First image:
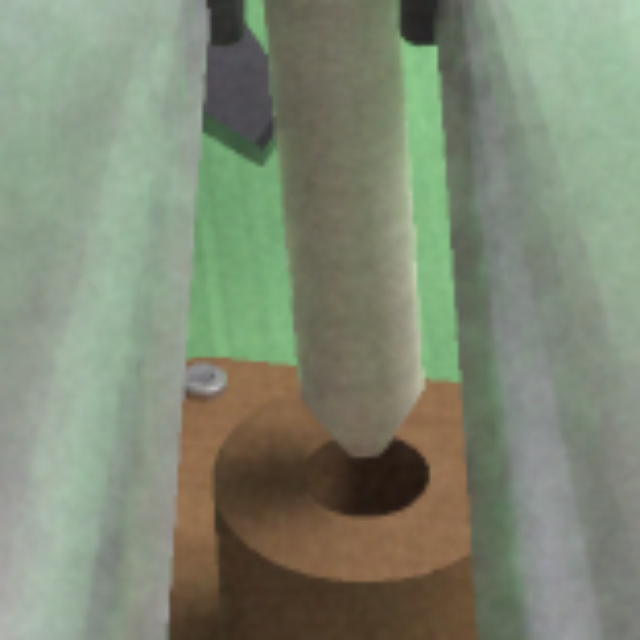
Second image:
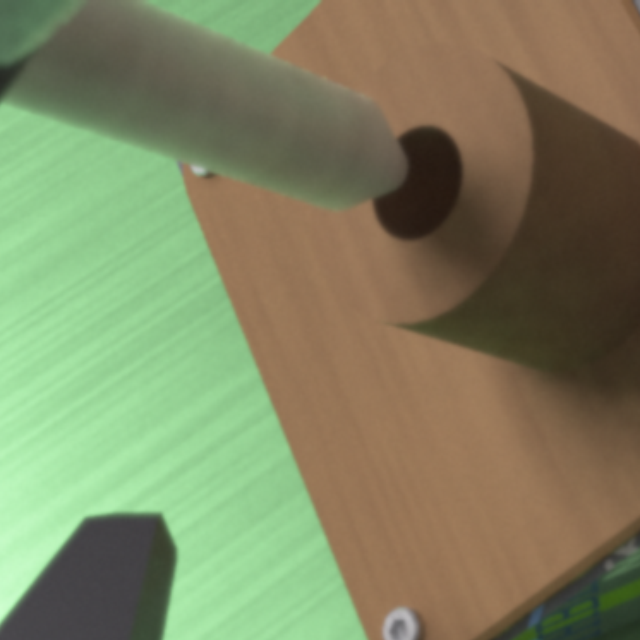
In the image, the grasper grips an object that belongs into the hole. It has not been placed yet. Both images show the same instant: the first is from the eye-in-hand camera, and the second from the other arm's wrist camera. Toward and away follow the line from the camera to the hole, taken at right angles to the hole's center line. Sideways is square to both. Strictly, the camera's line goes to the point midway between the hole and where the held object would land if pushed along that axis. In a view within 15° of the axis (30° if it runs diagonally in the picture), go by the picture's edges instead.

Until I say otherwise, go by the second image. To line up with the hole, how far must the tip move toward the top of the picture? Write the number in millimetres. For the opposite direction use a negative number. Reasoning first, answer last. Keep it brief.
Tip at (390, 169), hole at (416, 183)
Gap along the axis ≈ 3.4 mm
Pushed straight in, it lands at (418, 181)
Its miss has a component of 2.0 px toward the top of the picture
Scale that way ≈ 12.25 px/mm
Offset = 2.0 / 12.25 = 0.2 mm
Answer: -0.2

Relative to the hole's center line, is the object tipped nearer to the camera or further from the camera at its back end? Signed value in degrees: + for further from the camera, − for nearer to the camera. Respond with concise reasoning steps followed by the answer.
Tip at (390, 169)
30 mm back along its center line: (87, 55)
If it were straight, that would be at (81, 36)
The difference has a component of 11.7 px nearer to the camera
At about 9.51 px/mm, that's 11.7 / 9.51 = 1.2 mm
Its back end leans asin(1.2 / 30) = 2° that way, so its tip points further from the camera
Answer: -2

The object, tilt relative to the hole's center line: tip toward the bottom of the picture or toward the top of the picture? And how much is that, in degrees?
2° up
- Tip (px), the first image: (365, 442)
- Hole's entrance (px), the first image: (366, 474)
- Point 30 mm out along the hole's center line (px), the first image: (362, 150)
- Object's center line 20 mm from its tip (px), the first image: (348, 227)
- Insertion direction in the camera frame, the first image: [0.02, 0.91, 0.42]
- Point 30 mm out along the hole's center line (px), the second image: (122, 56)
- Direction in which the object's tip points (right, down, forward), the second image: [0.52, 0.07, 0.85]
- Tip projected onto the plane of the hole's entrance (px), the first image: (365, 476)

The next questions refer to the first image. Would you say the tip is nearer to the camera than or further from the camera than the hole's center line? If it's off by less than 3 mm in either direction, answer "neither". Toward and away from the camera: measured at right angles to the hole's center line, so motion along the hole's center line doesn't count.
neither

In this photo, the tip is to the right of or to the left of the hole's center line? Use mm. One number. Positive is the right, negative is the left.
0.0
